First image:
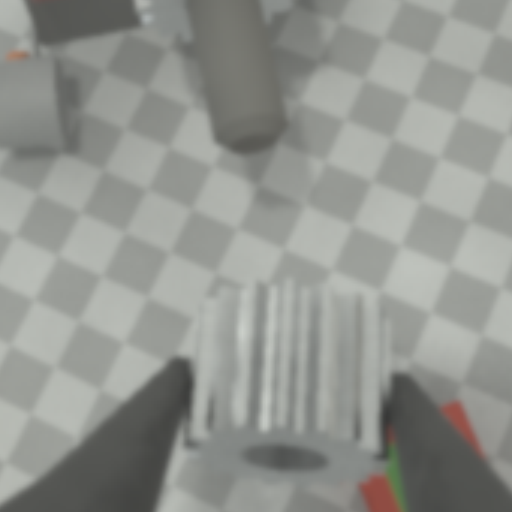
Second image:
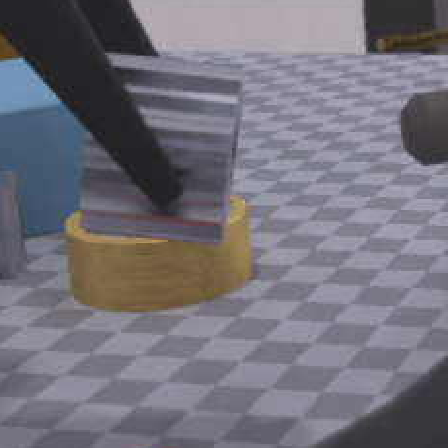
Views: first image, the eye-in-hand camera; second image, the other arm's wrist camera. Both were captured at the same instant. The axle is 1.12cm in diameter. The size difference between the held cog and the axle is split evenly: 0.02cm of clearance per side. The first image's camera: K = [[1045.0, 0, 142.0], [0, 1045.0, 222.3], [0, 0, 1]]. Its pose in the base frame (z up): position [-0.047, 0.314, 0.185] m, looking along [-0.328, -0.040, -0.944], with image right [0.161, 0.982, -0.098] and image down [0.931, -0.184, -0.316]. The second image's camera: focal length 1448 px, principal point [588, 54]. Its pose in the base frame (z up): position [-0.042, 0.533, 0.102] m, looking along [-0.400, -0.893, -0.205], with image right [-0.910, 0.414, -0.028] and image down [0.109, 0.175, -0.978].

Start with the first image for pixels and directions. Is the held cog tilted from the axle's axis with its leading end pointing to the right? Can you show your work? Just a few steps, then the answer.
Leading end at [291, 321]
10 mm back along its center line: [288, 391]
If it were straight, that would be at [307, 393]
The difference has a component of 18.4 px to the left
At about 7.64 px/mm, that's 18.4 / 7.64 = 2.4 mm
Its rear end leans asin(2.4 / 10) = 14° that way, so its leading end points to the right
Answer: Yes
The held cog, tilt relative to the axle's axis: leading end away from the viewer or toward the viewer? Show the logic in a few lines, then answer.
If it were straight, the held cog would be seen about 78° from end-on
It's seen about 66° from end-on
Its rear end leans 78 - 66 = 12° toward the viewer, so its leading end points away from the viewer
Answer: Away
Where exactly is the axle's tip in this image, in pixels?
[253, 144]
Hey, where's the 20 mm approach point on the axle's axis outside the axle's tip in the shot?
[282, 276]
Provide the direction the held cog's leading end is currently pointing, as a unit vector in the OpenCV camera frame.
[0.12, -0.87, 0.48]
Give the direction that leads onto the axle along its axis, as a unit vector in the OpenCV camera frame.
[-0.16, -0.93, 0.33]
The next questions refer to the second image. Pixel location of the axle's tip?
[407, 131]
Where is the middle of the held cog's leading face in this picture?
[232, 155]
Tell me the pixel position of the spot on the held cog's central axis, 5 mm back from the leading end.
[197, 151]
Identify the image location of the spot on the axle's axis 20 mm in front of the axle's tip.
[276, 149]
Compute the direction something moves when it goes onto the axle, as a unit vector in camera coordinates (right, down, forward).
[0.91, -0.11, 0.40]
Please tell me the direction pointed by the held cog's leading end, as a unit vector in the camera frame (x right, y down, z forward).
[0.97, 0.12, 0.19]
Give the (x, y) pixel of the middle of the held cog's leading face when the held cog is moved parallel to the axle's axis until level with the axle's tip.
[407, 131]
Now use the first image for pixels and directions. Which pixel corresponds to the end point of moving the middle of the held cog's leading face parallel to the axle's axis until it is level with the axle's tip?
[253, 144]
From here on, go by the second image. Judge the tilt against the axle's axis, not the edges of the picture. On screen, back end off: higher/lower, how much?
Higher, 14°
